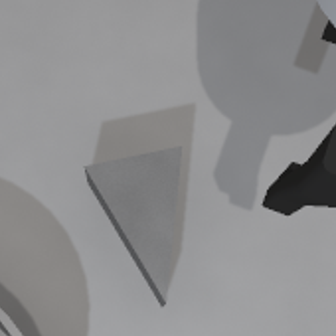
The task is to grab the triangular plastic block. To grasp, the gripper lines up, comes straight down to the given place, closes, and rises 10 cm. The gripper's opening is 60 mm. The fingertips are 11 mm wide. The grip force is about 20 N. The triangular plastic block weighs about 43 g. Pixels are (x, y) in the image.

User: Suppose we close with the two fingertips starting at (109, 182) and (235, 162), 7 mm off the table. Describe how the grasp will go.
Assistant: A finger hits the triangular plastic block on the way in.
